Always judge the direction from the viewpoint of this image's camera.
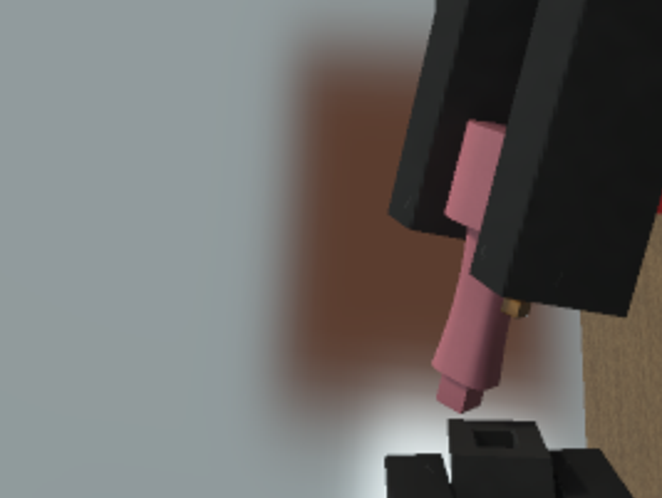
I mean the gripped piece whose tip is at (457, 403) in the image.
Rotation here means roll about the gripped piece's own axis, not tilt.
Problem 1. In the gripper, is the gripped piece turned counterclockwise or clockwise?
Counterclockwise
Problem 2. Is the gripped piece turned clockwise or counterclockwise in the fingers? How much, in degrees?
Counterclockwise, 31.6 deg
